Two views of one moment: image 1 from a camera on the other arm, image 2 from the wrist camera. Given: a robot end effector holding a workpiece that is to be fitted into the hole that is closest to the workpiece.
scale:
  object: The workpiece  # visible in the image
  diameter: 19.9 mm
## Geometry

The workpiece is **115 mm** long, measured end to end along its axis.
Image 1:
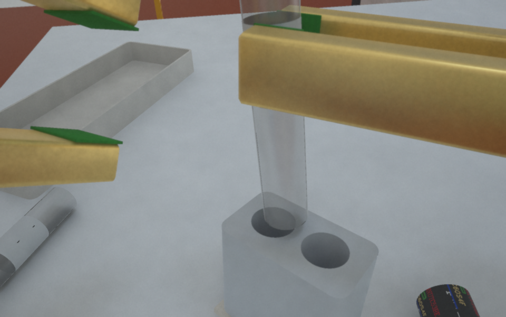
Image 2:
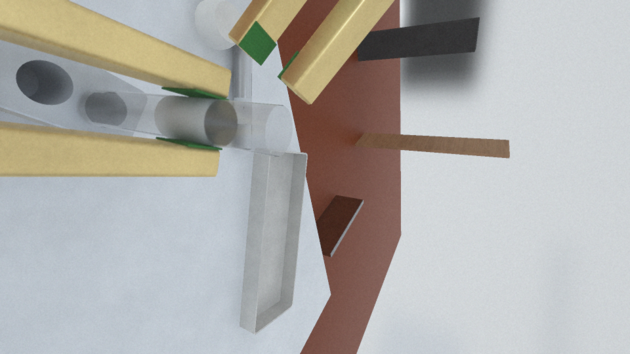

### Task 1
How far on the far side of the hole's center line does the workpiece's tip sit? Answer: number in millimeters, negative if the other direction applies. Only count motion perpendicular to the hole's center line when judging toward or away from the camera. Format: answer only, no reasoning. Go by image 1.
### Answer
-2
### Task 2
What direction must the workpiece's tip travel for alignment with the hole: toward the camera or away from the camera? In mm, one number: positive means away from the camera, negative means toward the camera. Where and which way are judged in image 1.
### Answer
2
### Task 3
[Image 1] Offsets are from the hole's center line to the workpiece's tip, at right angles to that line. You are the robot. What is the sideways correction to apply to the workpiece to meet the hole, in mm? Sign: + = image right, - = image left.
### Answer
-6 mm
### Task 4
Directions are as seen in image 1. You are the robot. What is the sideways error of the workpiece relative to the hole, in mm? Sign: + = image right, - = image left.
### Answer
+6 mm
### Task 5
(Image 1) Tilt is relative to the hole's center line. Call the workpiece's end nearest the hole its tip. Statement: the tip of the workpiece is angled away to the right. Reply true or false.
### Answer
true
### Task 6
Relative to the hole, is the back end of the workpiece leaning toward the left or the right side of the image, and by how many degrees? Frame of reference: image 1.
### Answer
Toward the left side, 7 degrees
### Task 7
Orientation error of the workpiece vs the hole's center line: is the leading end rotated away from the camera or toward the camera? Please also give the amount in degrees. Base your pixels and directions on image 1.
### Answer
toward, 1°
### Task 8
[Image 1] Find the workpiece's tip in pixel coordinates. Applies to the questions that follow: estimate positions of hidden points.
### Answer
(286, 216)
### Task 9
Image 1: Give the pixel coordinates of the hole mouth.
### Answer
(273, 221)
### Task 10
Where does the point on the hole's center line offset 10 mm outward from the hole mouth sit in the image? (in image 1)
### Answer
(274, 204)
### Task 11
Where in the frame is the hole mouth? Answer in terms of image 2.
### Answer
(107, 109)
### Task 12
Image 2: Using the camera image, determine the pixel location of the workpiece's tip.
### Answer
(99, 107)
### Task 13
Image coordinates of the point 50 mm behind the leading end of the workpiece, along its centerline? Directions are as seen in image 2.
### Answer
(162, 116)
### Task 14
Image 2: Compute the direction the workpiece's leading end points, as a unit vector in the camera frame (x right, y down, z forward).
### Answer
[-0.90, -0.18, 0.39]
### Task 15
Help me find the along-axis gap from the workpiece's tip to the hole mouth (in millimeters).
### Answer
5 mm
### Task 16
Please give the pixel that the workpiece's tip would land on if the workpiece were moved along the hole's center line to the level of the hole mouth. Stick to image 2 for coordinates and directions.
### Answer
(95, 107)
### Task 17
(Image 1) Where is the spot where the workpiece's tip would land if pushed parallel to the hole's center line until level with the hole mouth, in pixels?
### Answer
(285, 225)
